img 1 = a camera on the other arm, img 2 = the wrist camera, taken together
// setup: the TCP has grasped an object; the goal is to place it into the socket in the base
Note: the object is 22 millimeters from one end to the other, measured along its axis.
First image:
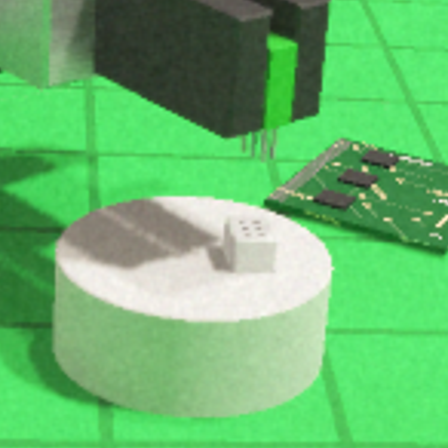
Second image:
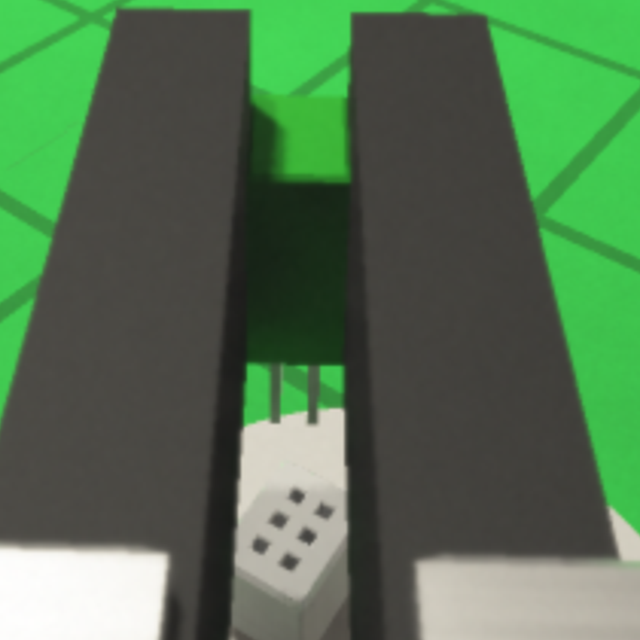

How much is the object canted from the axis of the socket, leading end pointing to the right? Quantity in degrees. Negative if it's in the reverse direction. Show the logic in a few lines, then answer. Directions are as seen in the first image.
Leading end at (257, 154)
10 mm back along its center line: (262, 102)
If it were straight, that would be at (262, 102)
The difference has a component of 0.0 px to the right
At about 5.68 px/mm, that's 0.0 / 5.68 = 0.0 mm
Its upper end leans asin(0.0 / 10) = 0° that way
Answer: 0
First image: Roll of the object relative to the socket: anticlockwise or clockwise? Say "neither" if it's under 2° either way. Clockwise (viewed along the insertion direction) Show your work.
Across its leading end, its midline runs from (251, 156) to (264, 153)
Matched to the socket, that would run from (248, 154) to (266, 154)
So it's rolled about 31° anticlockwise
Answer: anticlockwise
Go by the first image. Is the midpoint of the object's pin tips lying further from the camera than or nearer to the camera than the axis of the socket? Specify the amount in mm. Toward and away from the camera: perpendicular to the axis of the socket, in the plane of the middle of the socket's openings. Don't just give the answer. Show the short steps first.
The first image: leading end at (257, 154), socket at (251, 228)
The second image: leading end at (294, 390), socket at (293, 527)
Let g be the gap along the axis, d the offset away from the first image's camera, and s the offset to the right in the first image
s ≈ 0.0 mm
In the first image it looks 13.1 mm out along the axis: 0.9 g + 0.43 d = 13.1
In the second image it looks 8.6 mm out along the axis: 0.6 g - 0.57 d + 0.56 s = 8.6
Solving: g = 14.5 mm, d = 0.2 mm
Answer: further, 0.2 mm
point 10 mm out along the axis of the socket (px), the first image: (255, 178)
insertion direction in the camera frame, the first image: [-0.10, 0.87, 0.48]
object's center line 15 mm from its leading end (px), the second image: (297, 221)
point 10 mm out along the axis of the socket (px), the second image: (295, 434)
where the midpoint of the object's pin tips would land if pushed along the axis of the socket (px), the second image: (291, 528)
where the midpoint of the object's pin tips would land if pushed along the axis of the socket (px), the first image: (251, 227)
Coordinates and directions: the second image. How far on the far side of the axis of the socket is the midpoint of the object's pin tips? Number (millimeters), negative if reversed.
-0.1
